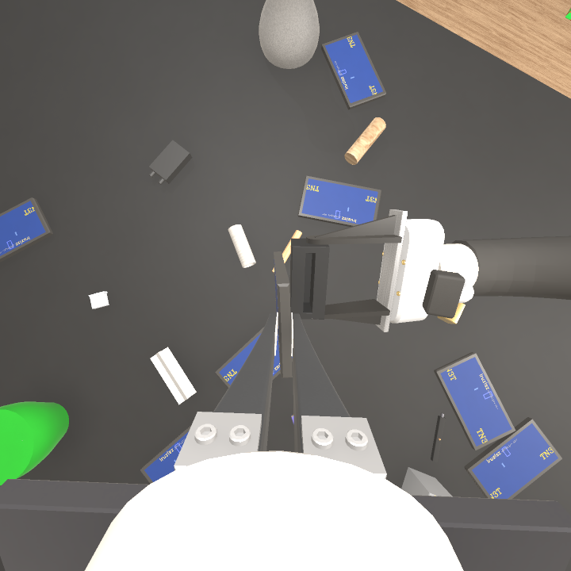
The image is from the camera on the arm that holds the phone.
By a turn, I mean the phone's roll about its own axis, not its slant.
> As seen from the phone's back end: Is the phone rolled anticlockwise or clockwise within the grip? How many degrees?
Anticlockwise, 4°
